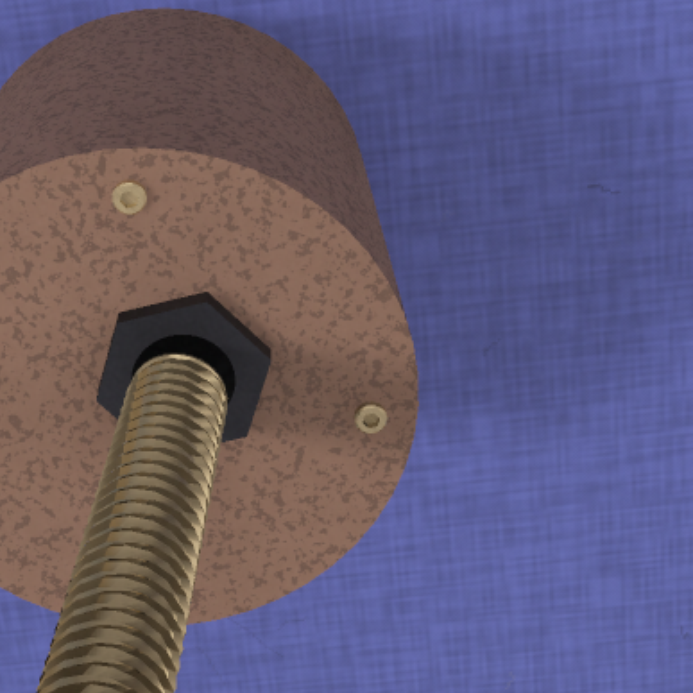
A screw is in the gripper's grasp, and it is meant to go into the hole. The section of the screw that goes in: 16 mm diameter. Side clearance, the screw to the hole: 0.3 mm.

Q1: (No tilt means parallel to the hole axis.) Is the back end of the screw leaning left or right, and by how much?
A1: Left, 5.6°
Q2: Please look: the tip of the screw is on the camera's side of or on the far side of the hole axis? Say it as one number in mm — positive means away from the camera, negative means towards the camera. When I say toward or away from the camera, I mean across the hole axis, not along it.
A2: 0.7
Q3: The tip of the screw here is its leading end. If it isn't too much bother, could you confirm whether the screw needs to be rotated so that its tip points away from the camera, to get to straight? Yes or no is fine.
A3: Yes
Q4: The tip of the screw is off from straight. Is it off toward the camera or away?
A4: toward
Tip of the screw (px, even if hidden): x=178, y=393
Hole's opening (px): x=183, y=381
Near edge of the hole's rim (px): x=186, y=334
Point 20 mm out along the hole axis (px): x=179, y=448
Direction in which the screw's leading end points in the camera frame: [0.10, -0.42, 0.90]
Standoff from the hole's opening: 2.8 mm
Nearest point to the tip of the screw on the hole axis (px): x=182, y=389
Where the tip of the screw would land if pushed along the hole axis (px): x=179, y=384
